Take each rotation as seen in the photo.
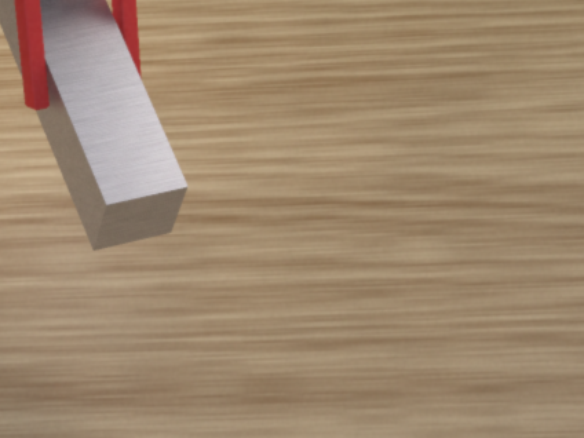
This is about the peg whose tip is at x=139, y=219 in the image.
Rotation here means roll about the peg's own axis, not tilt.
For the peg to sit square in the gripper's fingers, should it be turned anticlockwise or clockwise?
Clockwise

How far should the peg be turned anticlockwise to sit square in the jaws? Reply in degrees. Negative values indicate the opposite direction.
-7
